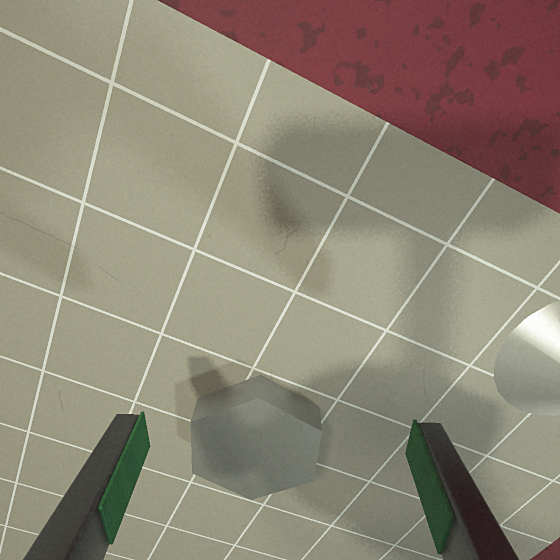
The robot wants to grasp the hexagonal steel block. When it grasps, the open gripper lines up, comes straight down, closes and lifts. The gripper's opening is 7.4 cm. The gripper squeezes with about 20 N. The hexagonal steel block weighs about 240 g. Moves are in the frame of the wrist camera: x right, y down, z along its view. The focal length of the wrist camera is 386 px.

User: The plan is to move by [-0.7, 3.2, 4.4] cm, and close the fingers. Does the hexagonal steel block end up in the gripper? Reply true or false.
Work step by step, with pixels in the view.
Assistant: Open fingertips: [167, 467] and [353, 472]
Their height above the table: 2.0 cm
Way in: clear.
Between the pads: nothing. They close 0.6 cm short of it.
Answer: false
